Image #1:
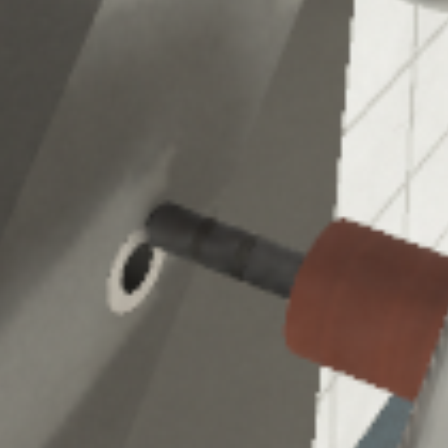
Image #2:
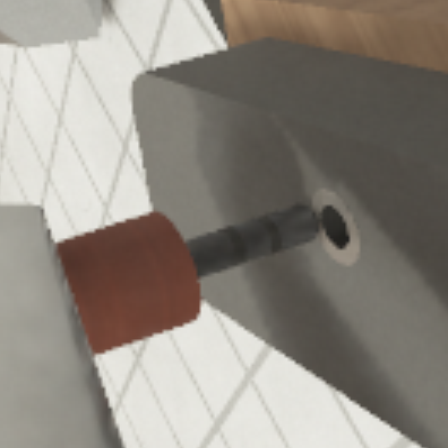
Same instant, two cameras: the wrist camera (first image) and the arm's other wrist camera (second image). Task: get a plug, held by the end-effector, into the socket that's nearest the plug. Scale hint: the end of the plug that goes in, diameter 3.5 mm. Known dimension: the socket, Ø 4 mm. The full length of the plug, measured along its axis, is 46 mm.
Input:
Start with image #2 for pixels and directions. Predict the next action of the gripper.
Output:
Shift the plug 1.2 mm down in the image and 3.3 mm toward the camera. Then guide it straight in.
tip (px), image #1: [154, 221]
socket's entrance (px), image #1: [136, 267]
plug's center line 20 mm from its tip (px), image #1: [398, 315]
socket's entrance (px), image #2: [335, 227]
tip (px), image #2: [310, 220]
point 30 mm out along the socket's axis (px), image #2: [15, 334]
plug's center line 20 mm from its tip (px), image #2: [109, 287]
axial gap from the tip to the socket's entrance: 0.1 mm
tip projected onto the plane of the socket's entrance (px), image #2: [312, 219]
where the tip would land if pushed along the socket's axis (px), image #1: [153, 221]
